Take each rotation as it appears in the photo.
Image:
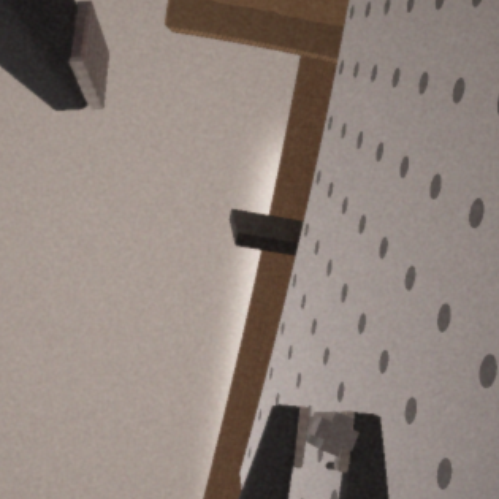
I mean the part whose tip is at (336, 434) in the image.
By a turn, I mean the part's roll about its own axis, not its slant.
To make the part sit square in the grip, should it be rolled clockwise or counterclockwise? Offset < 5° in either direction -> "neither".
counterclockwise

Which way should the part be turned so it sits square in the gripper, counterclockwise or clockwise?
counterclockwise
